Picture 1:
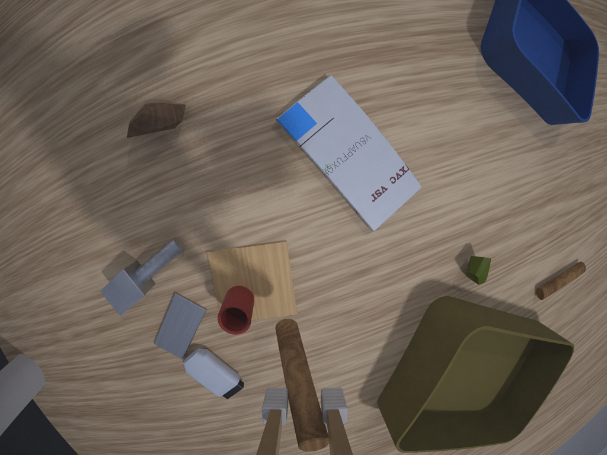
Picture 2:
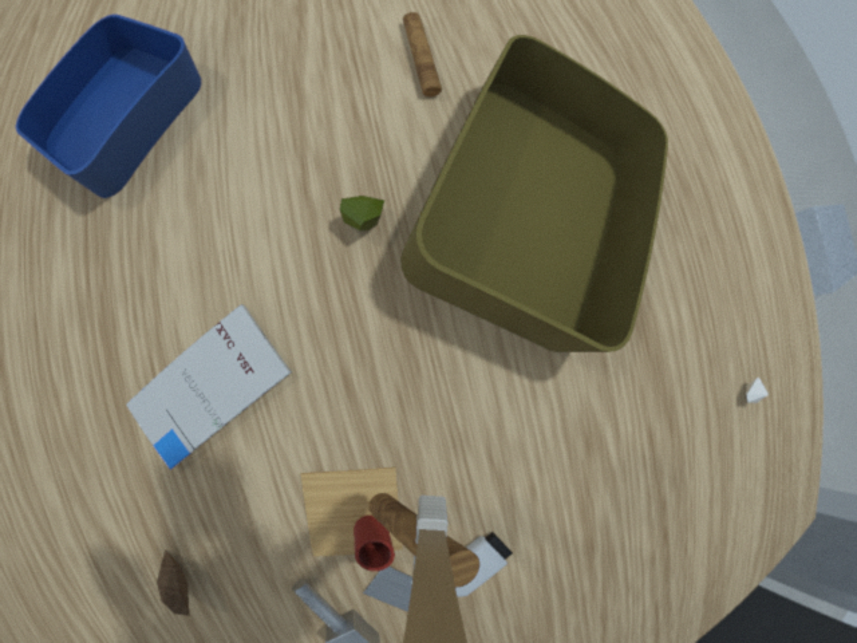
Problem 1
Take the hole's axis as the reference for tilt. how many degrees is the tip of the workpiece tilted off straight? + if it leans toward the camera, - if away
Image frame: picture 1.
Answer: +12°
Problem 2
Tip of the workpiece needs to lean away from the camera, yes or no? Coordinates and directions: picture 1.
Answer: Yes
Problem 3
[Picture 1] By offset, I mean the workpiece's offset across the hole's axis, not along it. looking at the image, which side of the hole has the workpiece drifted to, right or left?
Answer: right
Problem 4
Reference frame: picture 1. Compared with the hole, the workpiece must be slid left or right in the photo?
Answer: Left
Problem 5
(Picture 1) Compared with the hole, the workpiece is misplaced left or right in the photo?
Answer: Right
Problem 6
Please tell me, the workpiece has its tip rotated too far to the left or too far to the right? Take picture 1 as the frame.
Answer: Too far to the left.
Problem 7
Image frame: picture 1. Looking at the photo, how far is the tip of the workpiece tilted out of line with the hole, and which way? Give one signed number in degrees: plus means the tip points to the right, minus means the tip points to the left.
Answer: -8°
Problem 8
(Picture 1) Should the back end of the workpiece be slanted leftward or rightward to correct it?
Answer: It should be slanted leftward.
